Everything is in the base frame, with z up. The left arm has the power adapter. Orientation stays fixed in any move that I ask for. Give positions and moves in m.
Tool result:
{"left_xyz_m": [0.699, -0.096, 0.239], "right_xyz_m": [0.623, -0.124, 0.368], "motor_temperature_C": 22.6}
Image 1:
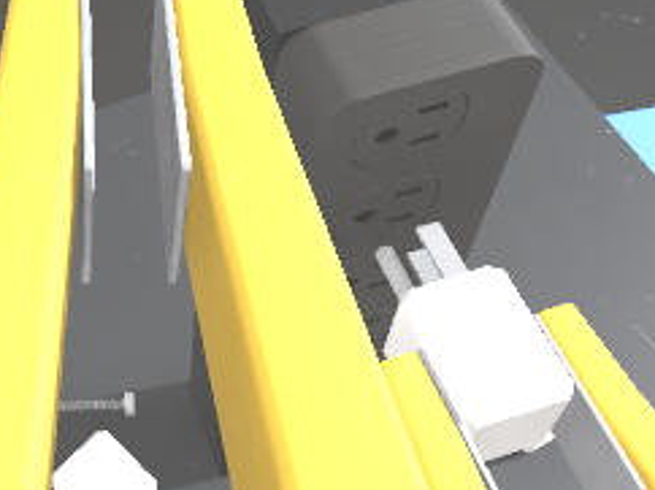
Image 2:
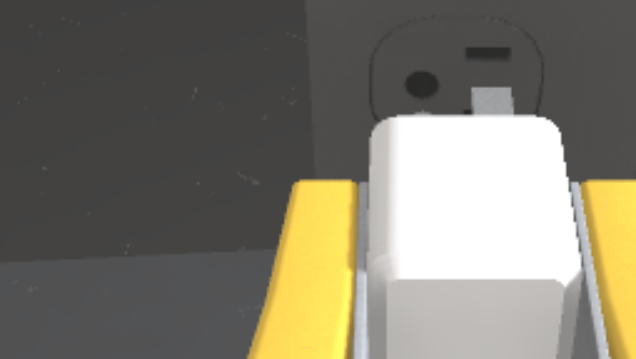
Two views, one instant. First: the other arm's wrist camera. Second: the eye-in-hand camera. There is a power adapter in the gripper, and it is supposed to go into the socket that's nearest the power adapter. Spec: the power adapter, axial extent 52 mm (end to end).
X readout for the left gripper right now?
0.699
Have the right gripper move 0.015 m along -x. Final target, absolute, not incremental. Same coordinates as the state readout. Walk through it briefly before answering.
Now at [0.623, -0.124, 0.368]
Move by [-0.015, 0.000, 0.000]
x: 0.623 - 0.015 = 0.608
y: -0.124 + 0.000 = -0.124
z: 0.368 + 0.000 = 0.368
Answer: [0.608, -0.124, 0.368]
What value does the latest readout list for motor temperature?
22.6 C
